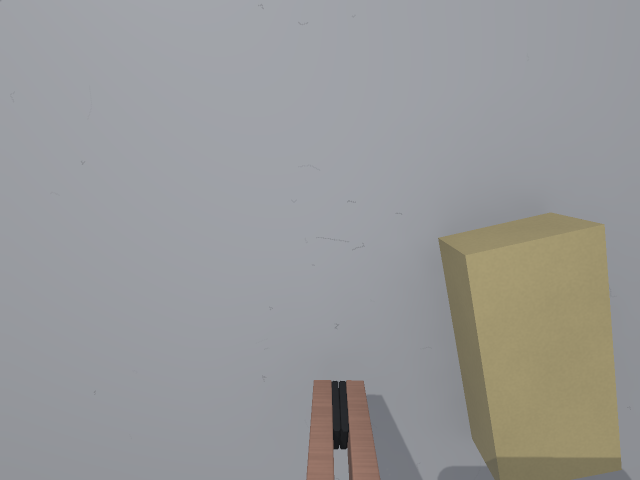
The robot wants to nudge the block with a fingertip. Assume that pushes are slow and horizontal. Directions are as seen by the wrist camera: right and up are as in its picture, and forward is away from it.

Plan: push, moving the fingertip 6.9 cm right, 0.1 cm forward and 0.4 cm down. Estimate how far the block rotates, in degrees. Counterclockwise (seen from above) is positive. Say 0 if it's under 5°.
43

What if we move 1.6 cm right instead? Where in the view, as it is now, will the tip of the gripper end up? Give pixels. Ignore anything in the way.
[393, 390]

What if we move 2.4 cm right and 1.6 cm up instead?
[419, 337]
